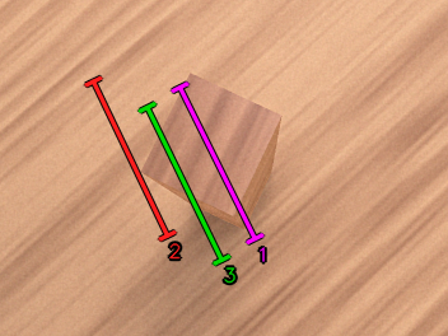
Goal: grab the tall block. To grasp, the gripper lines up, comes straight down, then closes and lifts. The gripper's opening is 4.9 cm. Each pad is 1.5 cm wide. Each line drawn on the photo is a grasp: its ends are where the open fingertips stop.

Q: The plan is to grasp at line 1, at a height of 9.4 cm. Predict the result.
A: It's held firmly, and lifts cleanly.
